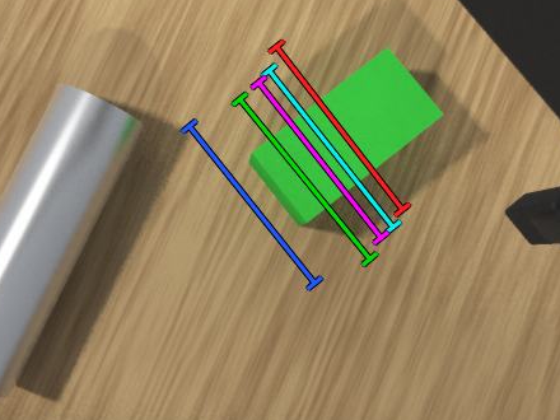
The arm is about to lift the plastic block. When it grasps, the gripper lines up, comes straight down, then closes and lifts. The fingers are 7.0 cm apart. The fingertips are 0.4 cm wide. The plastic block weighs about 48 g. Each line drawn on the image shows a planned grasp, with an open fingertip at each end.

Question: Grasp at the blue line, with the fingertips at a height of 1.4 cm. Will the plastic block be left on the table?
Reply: Yes.
